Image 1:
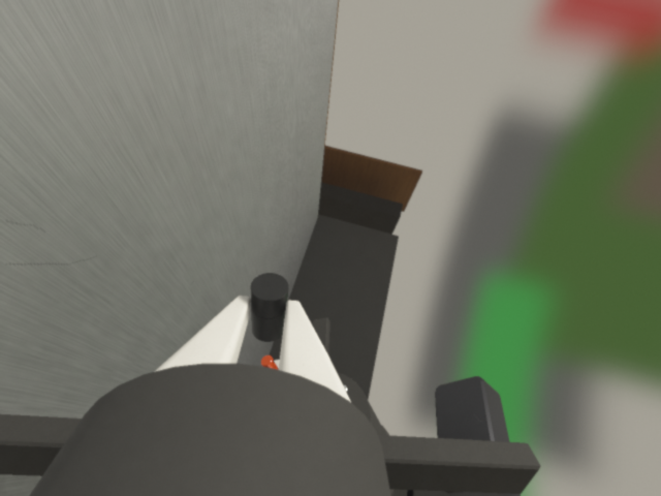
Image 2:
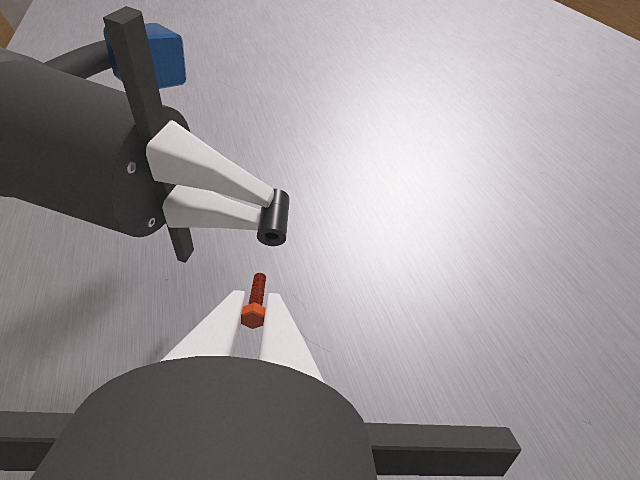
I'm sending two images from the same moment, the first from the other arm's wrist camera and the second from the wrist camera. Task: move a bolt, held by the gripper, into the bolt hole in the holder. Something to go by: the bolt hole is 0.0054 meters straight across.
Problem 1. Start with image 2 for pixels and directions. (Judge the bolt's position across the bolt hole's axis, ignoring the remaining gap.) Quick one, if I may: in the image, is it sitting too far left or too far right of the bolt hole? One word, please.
left

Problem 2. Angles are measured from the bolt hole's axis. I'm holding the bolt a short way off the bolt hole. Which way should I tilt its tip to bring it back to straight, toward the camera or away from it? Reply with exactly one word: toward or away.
toward
